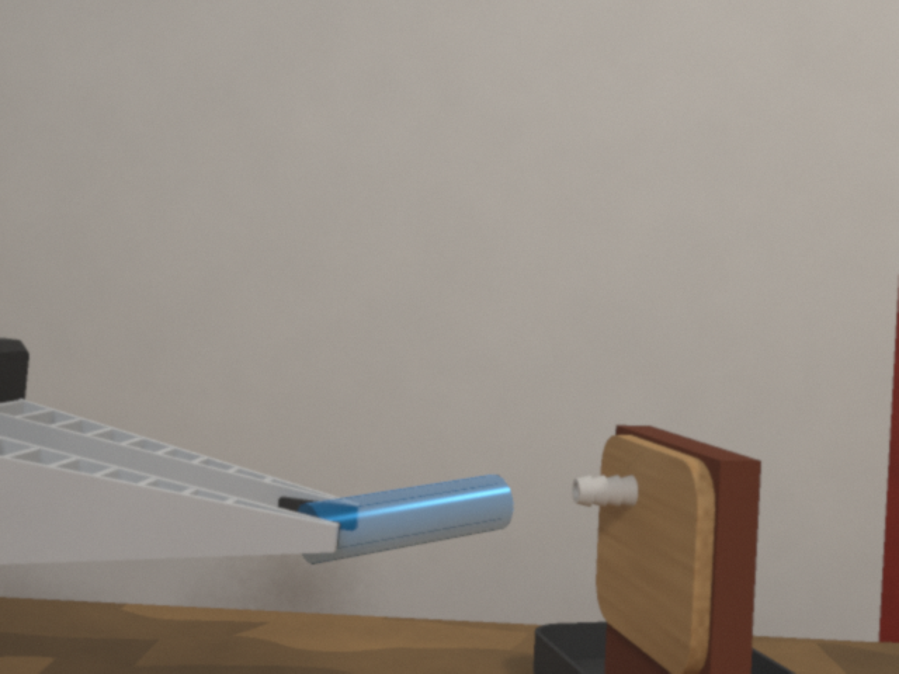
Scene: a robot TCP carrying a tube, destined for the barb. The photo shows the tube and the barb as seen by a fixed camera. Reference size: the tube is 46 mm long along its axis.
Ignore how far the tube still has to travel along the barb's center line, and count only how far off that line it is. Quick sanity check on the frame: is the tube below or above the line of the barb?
Below
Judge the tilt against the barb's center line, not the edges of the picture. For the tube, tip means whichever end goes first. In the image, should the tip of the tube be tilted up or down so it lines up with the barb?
down
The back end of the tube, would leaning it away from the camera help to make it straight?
Yes
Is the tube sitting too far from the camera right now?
No
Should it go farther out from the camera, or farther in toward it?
Farther out from the camera, 10.2 mm.
